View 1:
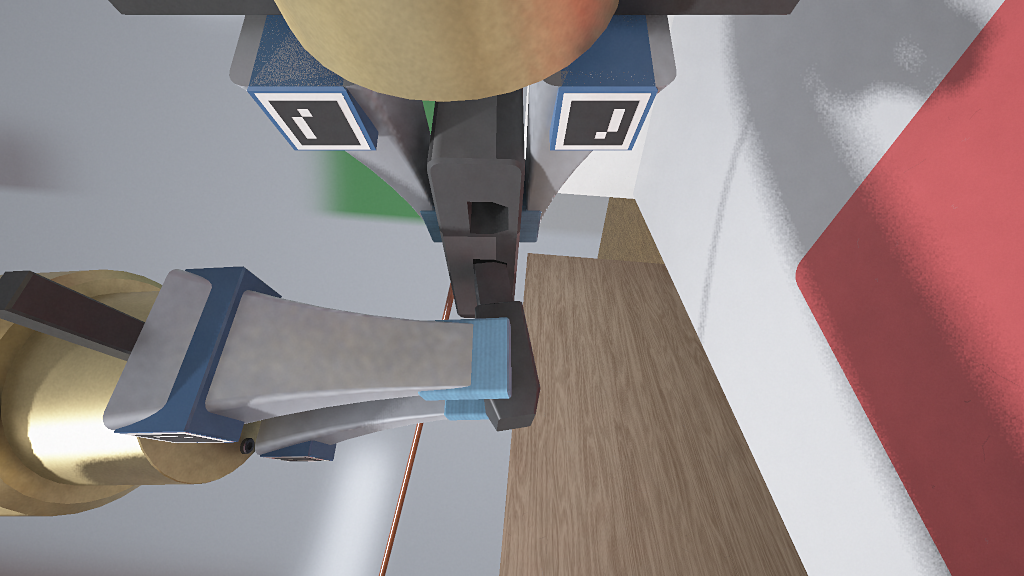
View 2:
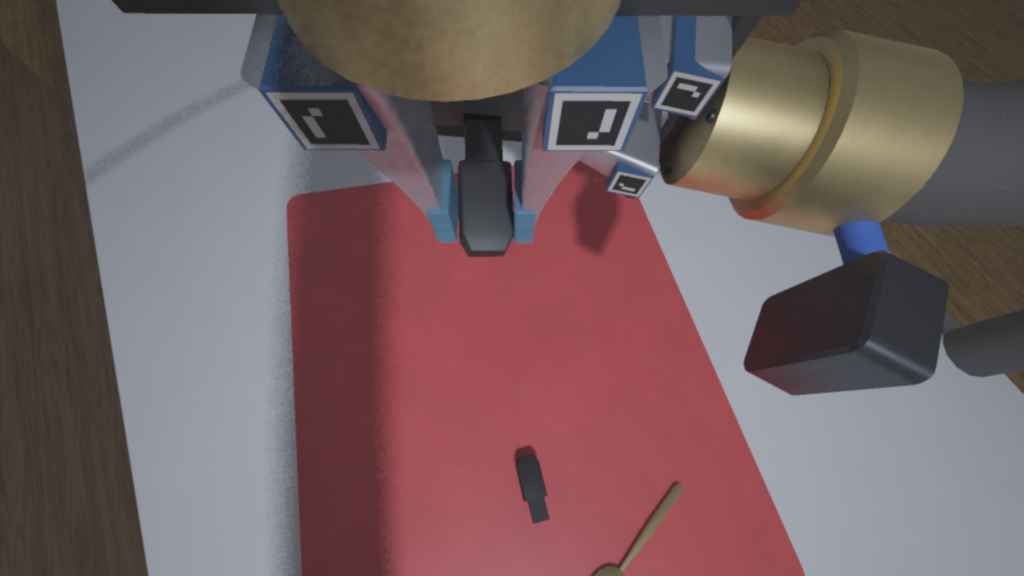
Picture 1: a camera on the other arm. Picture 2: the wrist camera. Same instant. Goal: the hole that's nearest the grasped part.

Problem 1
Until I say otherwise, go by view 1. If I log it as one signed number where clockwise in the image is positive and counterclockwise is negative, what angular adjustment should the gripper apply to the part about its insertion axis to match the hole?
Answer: -3°

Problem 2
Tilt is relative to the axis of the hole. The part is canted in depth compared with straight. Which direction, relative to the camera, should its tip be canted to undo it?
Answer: Toward the camera

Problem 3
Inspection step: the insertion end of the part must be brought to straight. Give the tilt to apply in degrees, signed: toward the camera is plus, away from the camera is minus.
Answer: 4°

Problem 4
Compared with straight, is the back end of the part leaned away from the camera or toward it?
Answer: Toward the camera

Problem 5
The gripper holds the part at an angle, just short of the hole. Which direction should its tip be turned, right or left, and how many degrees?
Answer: Right, 9 degrees

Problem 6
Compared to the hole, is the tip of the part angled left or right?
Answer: Left.

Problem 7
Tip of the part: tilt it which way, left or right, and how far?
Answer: 9° to the right
